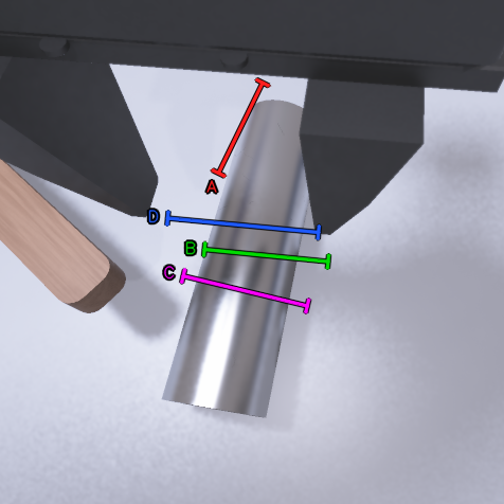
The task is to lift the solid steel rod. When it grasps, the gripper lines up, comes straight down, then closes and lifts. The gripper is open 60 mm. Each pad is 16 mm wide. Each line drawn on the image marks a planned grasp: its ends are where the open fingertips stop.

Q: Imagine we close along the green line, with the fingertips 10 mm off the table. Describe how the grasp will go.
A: It's held firmly, and lifts cleanly.
